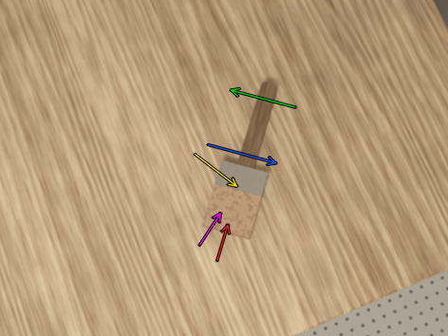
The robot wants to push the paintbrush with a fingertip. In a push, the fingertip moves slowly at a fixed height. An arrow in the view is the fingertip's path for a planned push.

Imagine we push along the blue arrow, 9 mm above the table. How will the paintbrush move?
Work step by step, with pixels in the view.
The push goes from (207, 144) to (275, 162).
In the view, it goes mostly right.
The center of mass is at (244, 172).
The push's line passes above the center of mass.
Pushing right, above the center of mass, turns it clockwise.
Answer: It slides, and turns clockwise by about 35° (seen from above).
